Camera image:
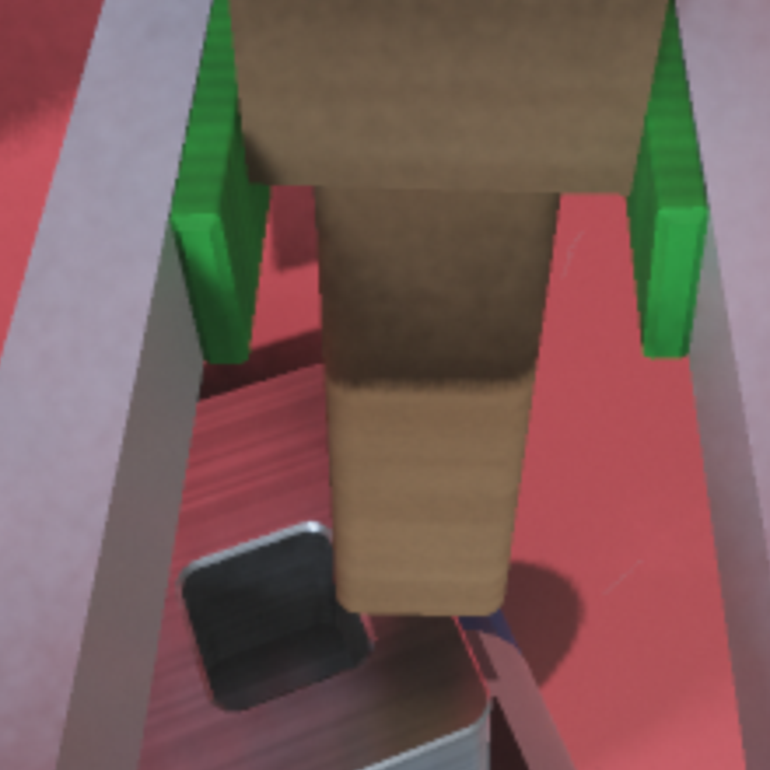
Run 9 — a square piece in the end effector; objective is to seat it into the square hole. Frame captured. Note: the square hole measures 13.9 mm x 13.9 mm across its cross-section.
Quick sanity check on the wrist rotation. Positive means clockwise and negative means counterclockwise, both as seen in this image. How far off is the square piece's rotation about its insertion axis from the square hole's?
22.7°
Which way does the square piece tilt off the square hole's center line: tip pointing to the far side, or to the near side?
far side
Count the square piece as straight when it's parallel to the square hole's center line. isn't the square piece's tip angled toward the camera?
no
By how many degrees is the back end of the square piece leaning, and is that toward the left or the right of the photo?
1.6°, toward the right.
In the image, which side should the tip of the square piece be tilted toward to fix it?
Right
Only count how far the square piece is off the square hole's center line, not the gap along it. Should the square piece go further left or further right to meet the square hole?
left
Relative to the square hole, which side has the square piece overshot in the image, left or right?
Right
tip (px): [421, 537]
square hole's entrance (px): [273, 612]
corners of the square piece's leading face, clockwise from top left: [343, 463], [502, 467], [505, 617], [333, 613]
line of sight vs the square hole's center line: 27.9°
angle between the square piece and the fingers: 86.6°
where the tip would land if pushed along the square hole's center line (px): [423, 598]
